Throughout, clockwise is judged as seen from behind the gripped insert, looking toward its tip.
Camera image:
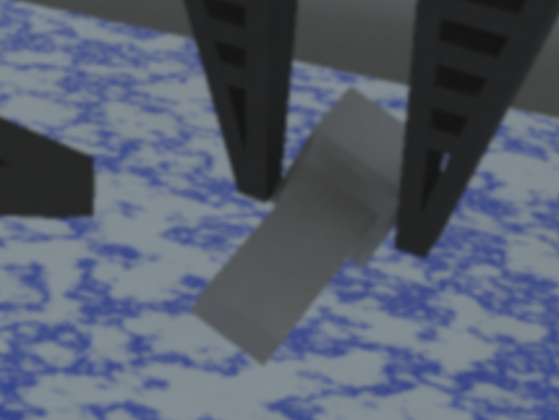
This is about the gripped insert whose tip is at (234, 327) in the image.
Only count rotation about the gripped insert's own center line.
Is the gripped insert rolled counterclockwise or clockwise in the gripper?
counterclockwise
